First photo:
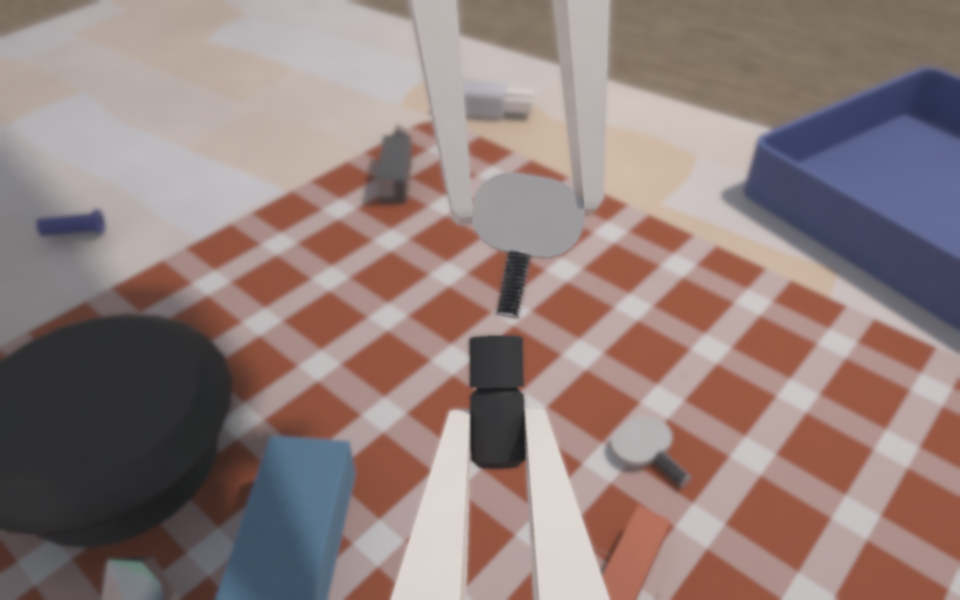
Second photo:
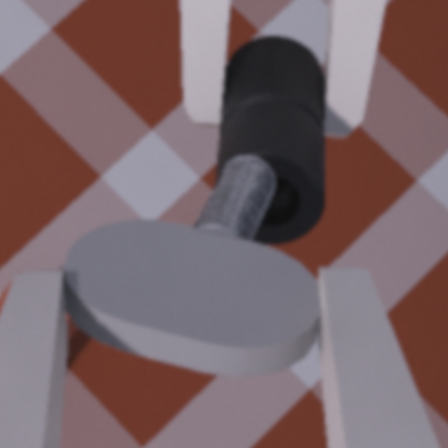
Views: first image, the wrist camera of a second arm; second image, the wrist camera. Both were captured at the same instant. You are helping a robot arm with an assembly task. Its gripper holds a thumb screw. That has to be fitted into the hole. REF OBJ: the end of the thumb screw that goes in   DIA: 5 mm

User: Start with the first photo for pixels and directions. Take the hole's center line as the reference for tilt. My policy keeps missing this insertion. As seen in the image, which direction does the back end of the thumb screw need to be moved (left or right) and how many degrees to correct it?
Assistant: Left, 13 degrees
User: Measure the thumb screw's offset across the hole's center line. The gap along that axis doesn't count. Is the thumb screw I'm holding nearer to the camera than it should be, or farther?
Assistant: It's nearer than it should be.
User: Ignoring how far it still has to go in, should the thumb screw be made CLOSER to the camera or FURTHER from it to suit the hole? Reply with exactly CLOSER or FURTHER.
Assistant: FURTHER
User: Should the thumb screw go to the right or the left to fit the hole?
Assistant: It should go to the left.
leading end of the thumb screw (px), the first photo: (506, 316)
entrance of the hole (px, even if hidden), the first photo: (495, 336)
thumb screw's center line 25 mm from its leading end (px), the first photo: (533, 184)
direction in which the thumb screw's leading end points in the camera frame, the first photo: [-0.20, 0.98, -0.08]
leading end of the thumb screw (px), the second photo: (249, 178)
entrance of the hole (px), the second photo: (269, 201)
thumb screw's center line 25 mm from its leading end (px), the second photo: (169, 339)
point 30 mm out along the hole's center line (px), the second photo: (263, 418)
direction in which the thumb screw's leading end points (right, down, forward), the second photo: [0.27, -0.40, 0.87]
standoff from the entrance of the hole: 3.3 mm
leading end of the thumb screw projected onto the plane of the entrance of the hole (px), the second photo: (250, 158)
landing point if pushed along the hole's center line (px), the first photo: (507, 334)
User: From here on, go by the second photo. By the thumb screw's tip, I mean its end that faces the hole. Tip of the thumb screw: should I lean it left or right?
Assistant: Left.
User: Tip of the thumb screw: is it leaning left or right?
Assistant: Right.
